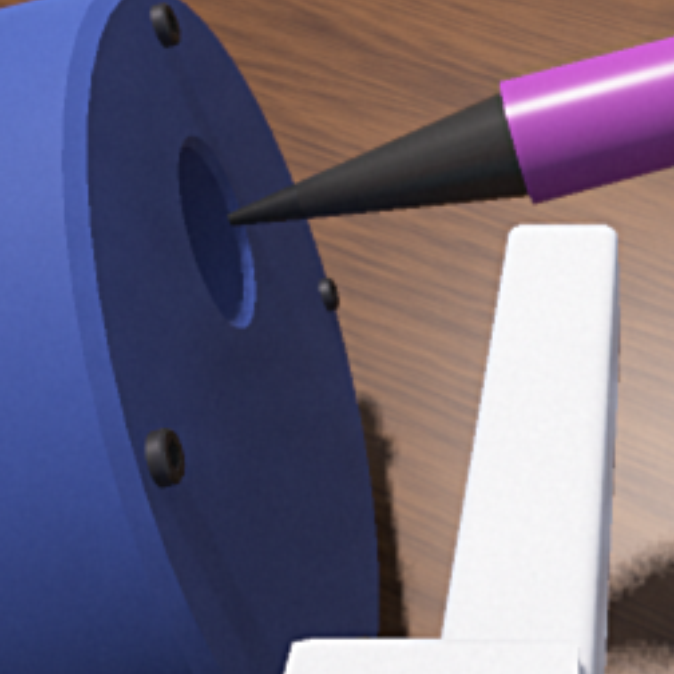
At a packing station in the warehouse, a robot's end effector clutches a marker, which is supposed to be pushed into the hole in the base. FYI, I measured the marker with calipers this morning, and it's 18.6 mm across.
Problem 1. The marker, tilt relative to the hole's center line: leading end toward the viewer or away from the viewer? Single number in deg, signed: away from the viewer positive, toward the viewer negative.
0
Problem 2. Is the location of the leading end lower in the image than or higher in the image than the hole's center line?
Higher
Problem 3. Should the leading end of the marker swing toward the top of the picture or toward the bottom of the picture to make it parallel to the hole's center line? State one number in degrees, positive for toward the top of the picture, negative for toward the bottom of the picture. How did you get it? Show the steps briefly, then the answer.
Leading end at (230, 219)
50 mm back along its center line: (568, 130)
If it were straight, that would be at (568, 129)
The difference has a component of 0.3 px toward the bottom of the picture
At about 6.83 px/mm, that's 0.3 / 6.83 = 0.0 mm
Its back end leans asin(0.0 / 50) = 0° that way
So: 0
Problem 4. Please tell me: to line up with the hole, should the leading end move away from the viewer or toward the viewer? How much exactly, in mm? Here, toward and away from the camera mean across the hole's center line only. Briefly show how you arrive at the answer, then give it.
Leading end at (230, 219), hole at (218, 231)
Gap along the axis ≈ 3.0 mm
Pushed straight in, it lands at (209, 225)
Its miss has a component of 7.2 px toward the viewer
Scale that way ≈ 2.02 px/mm
Offset = 7.2 / 2.02 = 3.6 mm
So: Away, 3.6 mm
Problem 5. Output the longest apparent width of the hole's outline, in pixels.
180 px
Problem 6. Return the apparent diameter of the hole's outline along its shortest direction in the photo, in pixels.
52 px
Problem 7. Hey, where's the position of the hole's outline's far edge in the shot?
(242, 224)
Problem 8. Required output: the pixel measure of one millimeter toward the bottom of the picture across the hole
6.8
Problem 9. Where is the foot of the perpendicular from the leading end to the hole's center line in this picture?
(239, 226)
